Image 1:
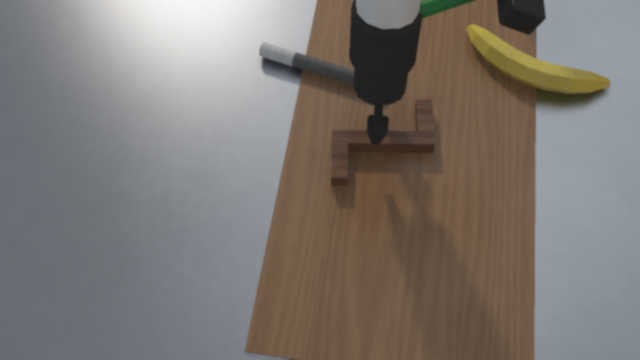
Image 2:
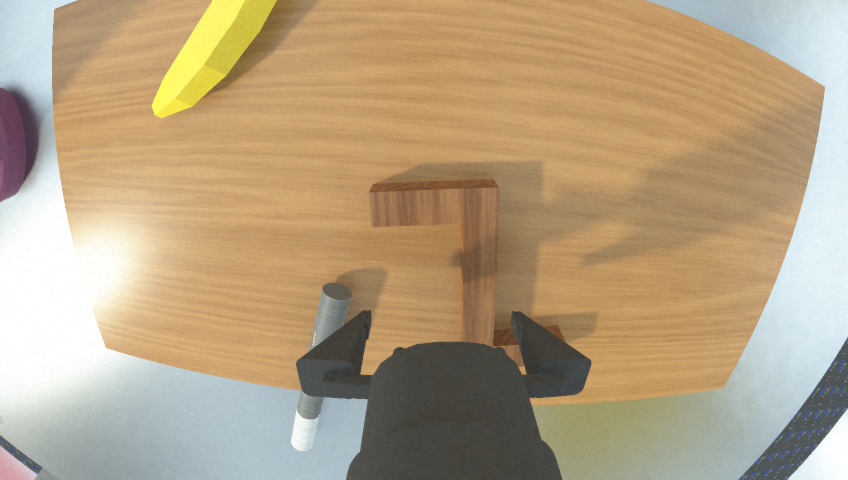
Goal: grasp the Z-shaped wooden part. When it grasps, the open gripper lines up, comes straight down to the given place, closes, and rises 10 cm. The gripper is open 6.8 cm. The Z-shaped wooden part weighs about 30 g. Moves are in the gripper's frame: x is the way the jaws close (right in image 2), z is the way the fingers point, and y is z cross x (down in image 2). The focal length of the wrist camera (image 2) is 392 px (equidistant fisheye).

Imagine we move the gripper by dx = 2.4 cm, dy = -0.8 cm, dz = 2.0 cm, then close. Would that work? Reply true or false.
true

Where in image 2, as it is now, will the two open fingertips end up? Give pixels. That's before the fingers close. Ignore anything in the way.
[422, 283] and [549, 283]

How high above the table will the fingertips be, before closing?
0.8 cm

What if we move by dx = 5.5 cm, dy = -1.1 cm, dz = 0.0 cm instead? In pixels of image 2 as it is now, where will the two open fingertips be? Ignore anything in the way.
[487, 298] and [615, 295]

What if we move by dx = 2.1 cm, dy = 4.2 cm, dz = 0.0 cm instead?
[415, 381] and [537, 378]
